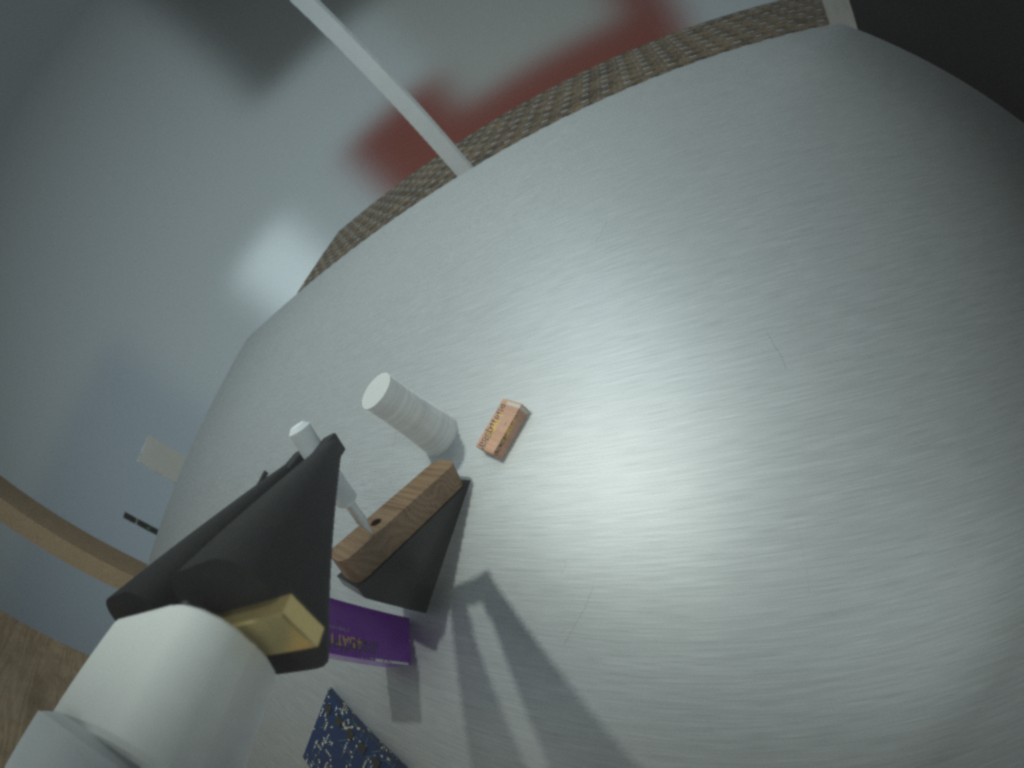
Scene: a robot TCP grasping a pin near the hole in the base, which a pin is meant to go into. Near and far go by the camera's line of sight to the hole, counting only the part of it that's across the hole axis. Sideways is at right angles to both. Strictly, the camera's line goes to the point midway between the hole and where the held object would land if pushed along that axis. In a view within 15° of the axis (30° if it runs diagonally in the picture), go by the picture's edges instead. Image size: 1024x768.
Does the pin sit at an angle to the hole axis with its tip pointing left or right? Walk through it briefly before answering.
Tip at [371, 533]
50 mm back along its center line: [310, 447]
If it were straight, that would be at [318, 444]
The difference has a component of 8.7 px left
At about 2.21 px/mm, that's 8.7 / 2.21 = 3.9 mm
Its rear end leans asin(3.9 / 50) = 4° that way, so its tip points right
Answer: right
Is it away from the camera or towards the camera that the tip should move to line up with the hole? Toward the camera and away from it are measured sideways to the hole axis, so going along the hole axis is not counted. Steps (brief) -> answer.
Tip at [371, 533], hole at [376, 522]
Gap along the axis ≈ 1.6 mm
Pushed straight in, it lands at [372, 535]
Its miss has a component of 9.7 px towards the camera
Scale that way ≈ 0.94 px/mm
Offset = 9.7 / 0.94 = 10.3 mm
Answer: away
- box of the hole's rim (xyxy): [370, 518, 381, 526]
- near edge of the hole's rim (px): [377, 524]
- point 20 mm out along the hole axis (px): [356, 490]
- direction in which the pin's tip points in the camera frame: [0.42, 0.86, 0.30]
